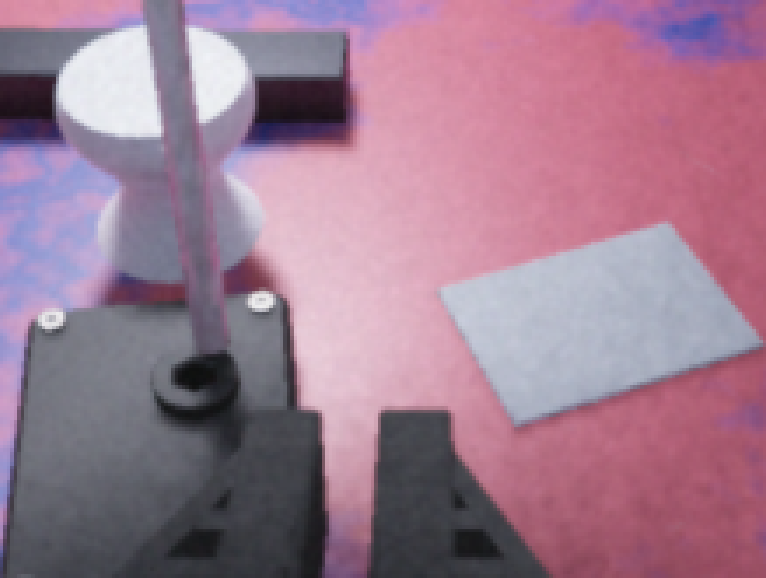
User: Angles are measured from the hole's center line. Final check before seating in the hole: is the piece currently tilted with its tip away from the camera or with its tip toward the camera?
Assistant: It is tilted with its tip 21° toward the camera.
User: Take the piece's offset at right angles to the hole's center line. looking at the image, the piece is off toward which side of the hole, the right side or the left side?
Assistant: the right side
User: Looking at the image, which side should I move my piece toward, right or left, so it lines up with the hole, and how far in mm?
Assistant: Left, 4.2 mm
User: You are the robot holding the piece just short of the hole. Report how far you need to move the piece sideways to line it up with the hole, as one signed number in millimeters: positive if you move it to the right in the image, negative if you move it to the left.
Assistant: -4.2 mm
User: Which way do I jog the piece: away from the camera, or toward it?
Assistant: toward
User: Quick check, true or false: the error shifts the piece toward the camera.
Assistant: False
